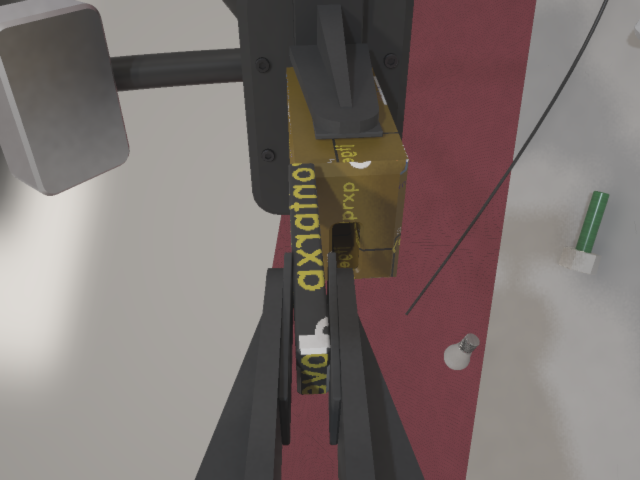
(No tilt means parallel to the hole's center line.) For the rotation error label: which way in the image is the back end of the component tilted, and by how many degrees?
Left, 1.8°

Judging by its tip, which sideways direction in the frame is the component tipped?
Right

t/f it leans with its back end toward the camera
false

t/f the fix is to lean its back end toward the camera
true

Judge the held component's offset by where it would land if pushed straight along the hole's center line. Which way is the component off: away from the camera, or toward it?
toward

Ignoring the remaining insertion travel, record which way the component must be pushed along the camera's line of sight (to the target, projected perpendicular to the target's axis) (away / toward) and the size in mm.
Away, 21.9 mm

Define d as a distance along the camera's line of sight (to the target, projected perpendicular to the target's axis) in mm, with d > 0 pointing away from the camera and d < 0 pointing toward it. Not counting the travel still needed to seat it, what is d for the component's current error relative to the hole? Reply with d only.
-21.9

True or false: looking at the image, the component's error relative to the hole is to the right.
False
